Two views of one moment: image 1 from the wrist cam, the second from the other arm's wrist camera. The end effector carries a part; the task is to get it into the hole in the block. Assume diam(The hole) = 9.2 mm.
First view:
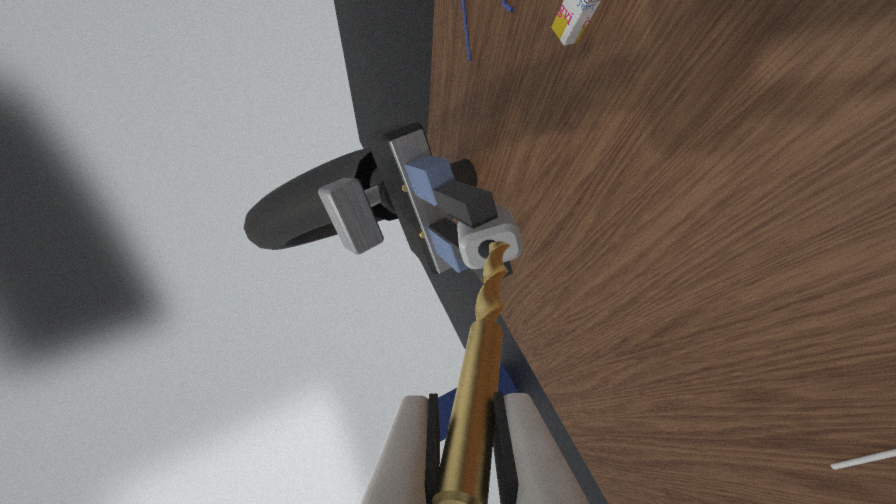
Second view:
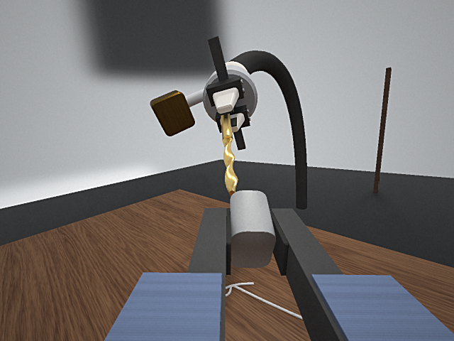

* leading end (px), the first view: (499, 245)
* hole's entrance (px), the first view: (489, 249)
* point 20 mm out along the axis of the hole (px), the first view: (495, 272)
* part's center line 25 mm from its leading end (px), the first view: (494, 278)
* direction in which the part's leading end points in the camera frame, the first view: [0.20, -0.43, 0.88]
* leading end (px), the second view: (232, 194)
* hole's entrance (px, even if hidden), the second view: (246, 205)
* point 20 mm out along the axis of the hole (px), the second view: (243, 180)
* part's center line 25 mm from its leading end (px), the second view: (229, 164)
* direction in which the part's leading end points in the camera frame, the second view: [0.06, 0.73, -0.68]
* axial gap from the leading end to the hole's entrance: 12.4 mm
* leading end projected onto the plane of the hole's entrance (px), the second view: (233, 210)
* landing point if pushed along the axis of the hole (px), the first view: (495, 232)
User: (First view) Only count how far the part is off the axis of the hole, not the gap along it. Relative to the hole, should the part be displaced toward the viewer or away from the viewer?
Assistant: Away from the viewer
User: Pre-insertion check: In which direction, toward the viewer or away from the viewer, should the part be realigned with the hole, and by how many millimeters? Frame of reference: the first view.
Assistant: Away from the viewer, 6.7 mm
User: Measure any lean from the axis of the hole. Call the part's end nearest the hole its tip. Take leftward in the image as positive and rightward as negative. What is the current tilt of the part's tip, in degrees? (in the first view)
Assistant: -11°
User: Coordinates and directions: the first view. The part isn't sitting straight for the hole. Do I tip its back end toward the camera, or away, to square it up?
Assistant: Away
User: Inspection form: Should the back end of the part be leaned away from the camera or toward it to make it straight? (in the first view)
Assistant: The back end should be leaned 4° away from the camera.
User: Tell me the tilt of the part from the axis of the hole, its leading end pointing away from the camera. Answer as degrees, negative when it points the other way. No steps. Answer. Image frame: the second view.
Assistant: 11
